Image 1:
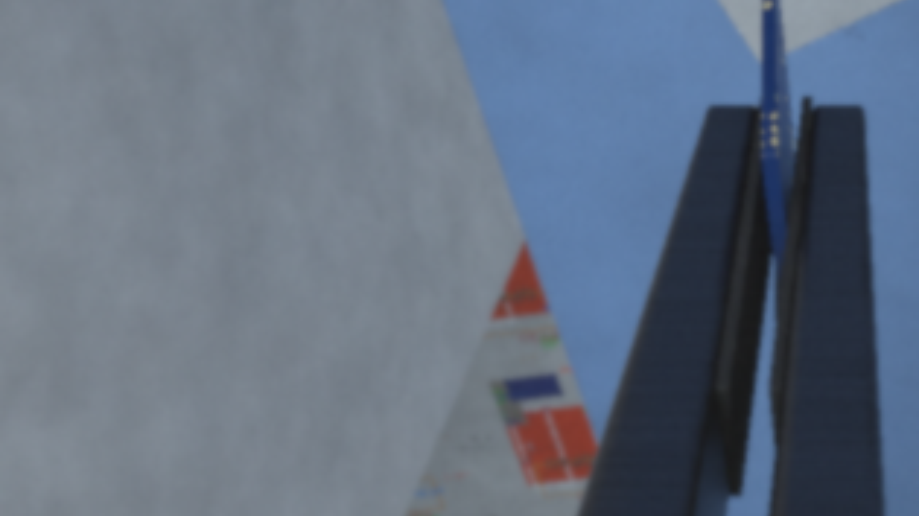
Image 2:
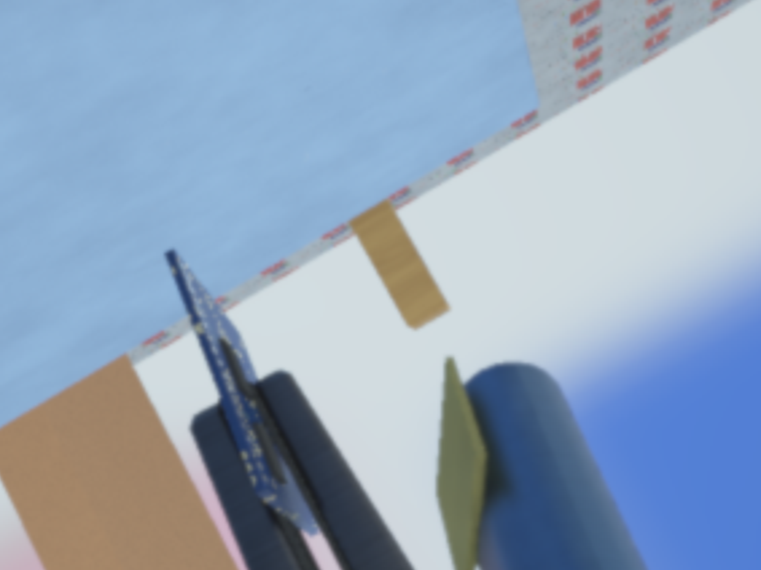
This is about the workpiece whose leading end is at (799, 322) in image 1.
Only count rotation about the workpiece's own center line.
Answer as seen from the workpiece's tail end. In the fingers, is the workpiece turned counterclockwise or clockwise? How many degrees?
counterclockwise, 6°
